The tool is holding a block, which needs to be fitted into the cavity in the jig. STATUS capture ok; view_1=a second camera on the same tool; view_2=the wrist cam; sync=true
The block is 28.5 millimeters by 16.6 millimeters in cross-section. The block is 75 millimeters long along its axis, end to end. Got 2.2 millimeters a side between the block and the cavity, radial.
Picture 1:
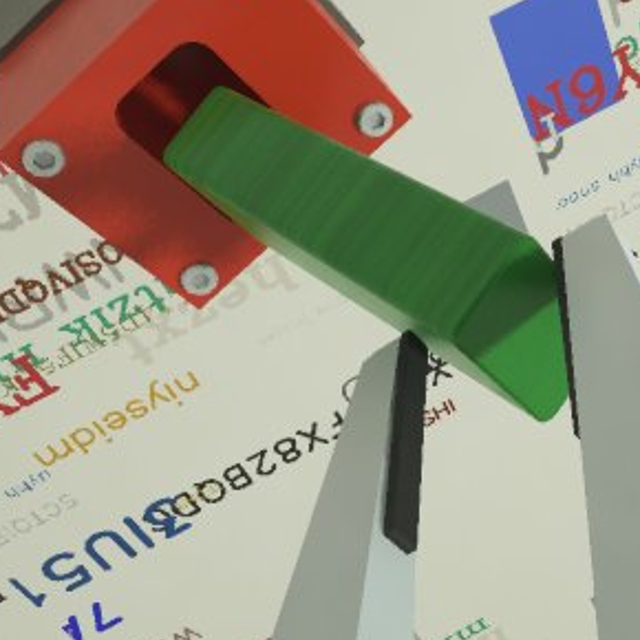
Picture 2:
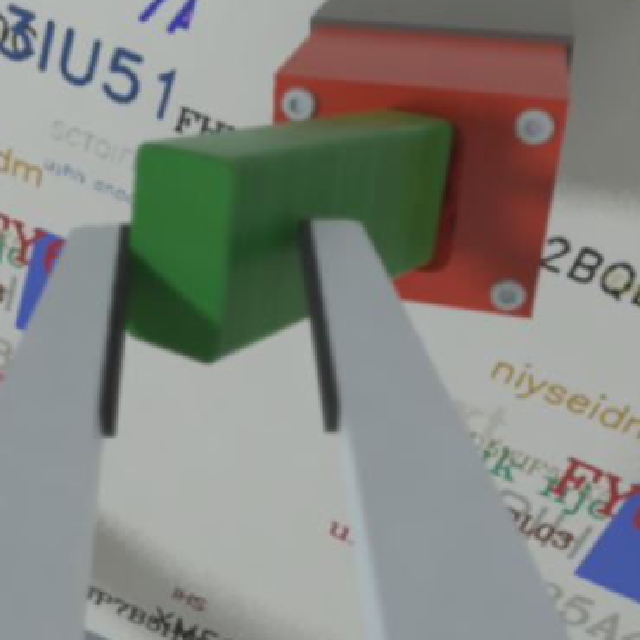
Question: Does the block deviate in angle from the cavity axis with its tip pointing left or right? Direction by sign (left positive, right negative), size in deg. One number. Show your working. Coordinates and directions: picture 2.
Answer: Tip at [403, 186]
50 mm back along its center line: [270, 225]
If it were straight, that would be at [363, 304]
The difference has a component of 113.3 px left
At about 6.55 px/mm, that's 113.3 / 6.55 = 17.3 mm
Its tail end leans asin(17.3 / 50) = 20° that way, so its tip points right
Final answer: -20
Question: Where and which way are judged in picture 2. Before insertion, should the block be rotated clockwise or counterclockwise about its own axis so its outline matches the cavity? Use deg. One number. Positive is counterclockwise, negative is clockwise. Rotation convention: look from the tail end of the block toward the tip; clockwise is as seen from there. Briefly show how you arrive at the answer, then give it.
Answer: Across its tip, its midline runs from [393, 253] to [414, 116]
Matched to the cavity, that would run from [393, 253] to [414, 116]
So it's rolled about 0°
Final answer: 0
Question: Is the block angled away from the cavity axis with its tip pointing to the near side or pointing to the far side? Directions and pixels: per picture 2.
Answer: Far side
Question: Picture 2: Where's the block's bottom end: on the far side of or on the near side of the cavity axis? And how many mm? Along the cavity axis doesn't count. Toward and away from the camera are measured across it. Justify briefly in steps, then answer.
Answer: Picture 2: tip at [403, 186], cavity at [405, 196]
Picture 1: tip at [242, 167], cavity at [218, 137]
Let g be the gap along the axis, d the offset away from picture 2's camera, and s the offset to the right in picture 2
s ≈ -1.0 mm
In picture 2 it looks -1.7 mm out along the axis: 0.38 g + 0.92 d + 0.01 s = -1.7
In picture 1 it looks 6.1 mm out along the axis: 0.41 g - 0.89 d + 0.22 s = 6.1
Solving: g = 6.0 mm, d = -4.3 mm
Final answer: 4.3 mm to the near side
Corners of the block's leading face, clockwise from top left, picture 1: [217, 84], [313, 176], [263, 241], [160, 156]
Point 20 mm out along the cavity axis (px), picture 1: [236, 185]
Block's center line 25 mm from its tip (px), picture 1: [322, 213]
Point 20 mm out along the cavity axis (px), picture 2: [392, 235]
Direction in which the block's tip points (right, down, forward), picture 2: [0.57, -0.18, 0.80]
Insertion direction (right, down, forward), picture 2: [0.29, -0.42, 0.86]
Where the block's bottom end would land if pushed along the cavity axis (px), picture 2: [407, 175]
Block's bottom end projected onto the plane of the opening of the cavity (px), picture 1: [236, 153]
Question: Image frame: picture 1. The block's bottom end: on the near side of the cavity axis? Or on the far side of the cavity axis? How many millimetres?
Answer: 4.0 mm to the far side
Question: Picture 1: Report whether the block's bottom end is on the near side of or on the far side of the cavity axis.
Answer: Far side
